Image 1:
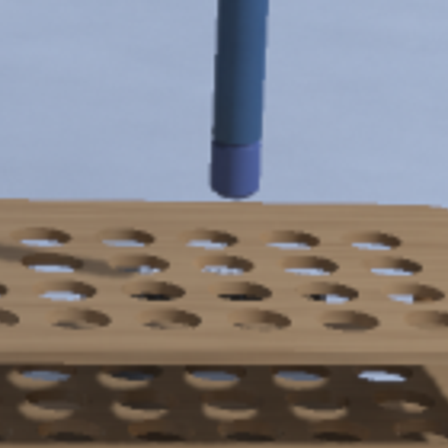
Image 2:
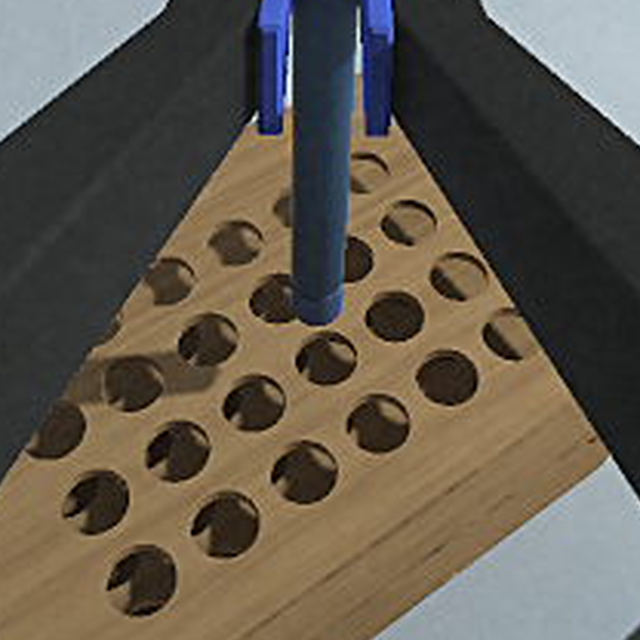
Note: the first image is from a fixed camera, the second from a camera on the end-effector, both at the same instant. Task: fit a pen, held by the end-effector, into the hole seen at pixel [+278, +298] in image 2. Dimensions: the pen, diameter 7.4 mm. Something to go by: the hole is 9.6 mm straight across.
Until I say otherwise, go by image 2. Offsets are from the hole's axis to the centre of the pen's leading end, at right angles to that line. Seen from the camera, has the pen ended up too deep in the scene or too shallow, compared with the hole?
Too shallow
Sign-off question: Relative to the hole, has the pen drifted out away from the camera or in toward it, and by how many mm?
In toward the camera, 12.3 mm
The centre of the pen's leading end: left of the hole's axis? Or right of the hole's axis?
right
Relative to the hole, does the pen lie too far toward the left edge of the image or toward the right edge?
It lies too far toward the right edge.
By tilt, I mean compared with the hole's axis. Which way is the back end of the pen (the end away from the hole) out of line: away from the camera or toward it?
Toward it
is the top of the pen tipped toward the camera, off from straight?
yes
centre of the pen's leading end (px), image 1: (234, 192)
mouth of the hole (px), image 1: (223, 264)
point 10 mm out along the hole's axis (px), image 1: (228, 201)
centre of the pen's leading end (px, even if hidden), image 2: (316, 307)
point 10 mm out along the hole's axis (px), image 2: (277, 259)
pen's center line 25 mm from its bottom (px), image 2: (319, 208)
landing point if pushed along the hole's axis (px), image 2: (315, 366)
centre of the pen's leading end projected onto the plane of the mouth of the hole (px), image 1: (226, 291)
